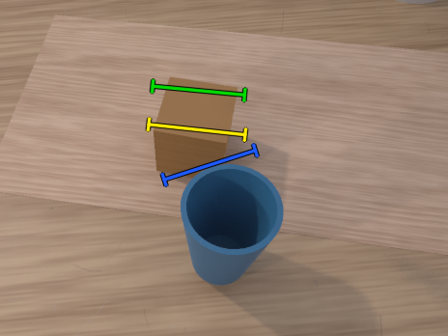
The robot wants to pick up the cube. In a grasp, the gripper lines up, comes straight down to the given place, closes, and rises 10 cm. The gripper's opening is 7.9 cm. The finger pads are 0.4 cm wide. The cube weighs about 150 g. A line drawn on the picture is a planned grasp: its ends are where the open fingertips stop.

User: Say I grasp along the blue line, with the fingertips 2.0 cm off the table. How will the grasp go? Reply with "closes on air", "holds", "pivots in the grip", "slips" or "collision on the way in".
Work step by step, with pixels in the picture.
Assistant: Open fingertips: (164, 179) and (255, 150)
Way in: clear.
The fingers overlap it by 3.5 cm from their tips.
They meet a corner or a slope.
That's too steep for friction to hold.
Answer: slips
